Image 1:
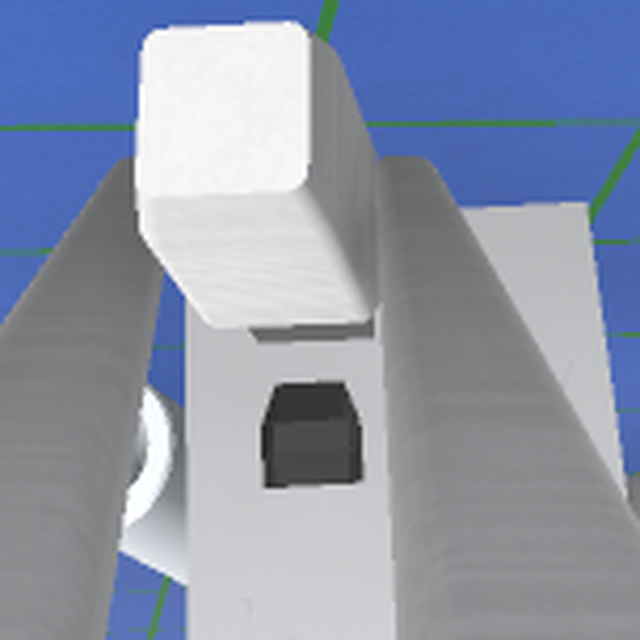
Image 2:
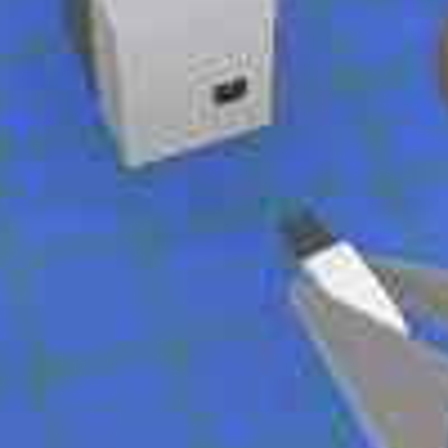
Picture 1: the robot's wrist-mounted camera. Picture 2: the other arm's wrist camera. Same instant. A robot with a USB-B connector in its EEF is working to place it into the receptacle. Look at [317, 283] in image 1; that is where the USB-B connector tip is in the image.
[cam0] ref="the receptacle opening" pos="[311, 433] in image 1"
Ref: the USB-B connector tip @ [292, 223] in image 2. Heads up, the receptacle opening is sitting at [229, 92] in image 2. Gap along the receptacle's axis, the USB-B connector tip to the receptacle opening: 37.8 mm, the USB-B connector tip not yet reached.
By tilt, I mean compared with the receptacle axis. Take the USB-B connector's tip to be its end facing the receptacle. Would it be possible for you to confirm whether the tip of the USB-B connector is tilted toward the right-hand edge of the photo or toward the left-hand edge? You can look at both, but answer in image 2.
It is tilted toward the left-hand edge.
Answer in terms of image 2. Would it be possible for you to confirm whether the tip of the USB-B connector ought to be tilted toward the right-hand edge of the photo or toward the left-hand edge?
It ought to be tilted toward the right-hand edge.
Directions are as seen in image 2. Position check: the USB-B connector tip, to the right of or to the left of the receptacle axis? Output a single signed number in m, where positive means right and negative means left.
-0.0007
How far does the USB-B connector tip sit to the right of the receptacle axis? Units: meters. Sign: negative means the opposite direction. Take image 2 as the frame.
-0.0007
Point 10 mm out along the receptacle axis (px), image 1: [310, 399]
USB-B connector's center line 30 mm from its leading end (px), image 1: [243, 145]
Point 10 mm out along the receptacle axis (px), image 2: [246, 125]
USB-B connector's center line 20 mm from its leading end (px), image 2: [342, 292]
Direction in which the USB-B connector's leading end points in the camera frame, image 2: [-0.49, -0.66, 0.57]
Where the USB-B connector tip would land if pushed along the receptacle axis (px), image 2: [226, 93]
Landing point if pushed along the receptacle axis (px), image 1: [319, 429]
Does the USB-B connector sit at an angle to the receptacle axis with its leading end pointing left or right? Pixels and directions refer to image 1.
Right
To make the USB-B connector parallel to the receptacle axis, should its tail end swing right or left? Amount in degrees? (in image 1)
Right, 8°
